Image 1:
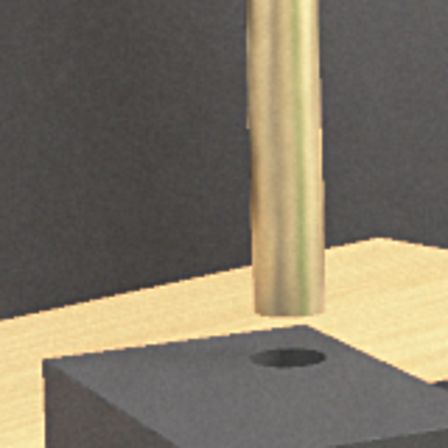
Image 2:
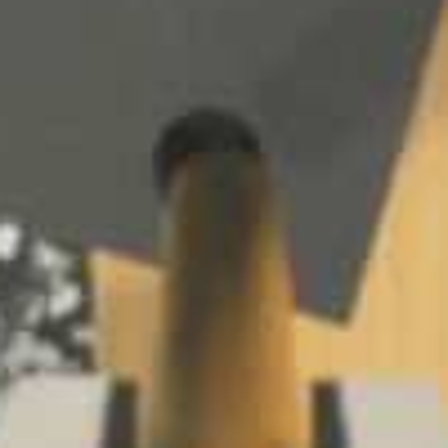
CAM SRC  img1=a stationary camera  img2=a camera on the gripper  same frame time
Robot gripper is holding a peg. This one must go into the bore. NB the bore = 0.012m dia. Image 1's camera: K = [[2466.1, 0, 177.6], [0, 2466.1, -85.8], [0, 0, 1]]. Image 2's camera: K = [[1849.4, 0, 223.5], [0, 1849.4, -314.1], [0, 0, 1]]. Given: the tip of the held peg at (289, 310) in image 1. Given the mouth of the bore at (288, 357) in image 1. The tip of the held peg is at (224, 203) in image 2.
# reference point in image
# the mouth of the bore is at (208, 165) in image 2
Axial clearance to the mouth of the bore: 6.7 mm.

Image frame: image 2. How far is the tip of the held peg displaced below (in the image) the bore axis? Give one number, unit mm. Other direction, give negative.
2.3
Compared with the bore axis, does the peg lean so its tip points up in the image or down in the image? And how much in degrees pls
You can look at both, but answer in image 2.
Up, 2°
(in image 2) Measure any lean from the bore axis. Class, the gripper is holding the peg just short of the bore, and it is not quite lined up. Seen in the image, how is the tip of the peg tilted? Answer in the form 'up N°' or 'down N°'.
up 2°
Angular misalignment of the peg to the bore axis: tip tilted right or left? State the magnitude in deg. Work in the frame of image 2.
Left, 2°
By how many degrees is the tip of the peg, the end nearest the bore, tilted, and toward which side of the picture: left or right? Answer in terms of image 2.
2° to the left
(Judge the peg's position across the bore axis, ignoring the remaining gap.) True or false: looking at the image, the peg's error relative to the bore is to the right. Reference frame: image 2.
True
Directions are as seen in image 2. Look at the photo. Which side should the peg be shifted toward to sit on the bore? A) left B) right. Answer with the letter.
A
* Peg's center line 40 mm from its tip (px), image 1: (282, 53)
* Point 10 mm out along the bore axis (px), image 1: (286, 293)
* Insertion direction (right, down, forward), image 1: [0.04, 1.00, 0.07]
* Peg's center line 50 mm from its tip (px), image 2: (224, 389)
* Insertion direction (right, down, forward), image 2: [0.03, 0.03, 1.00]
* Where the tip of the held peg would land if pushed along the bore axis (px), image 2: (225, 187)
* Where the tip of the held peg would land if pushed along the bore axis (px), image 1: (291, 353)
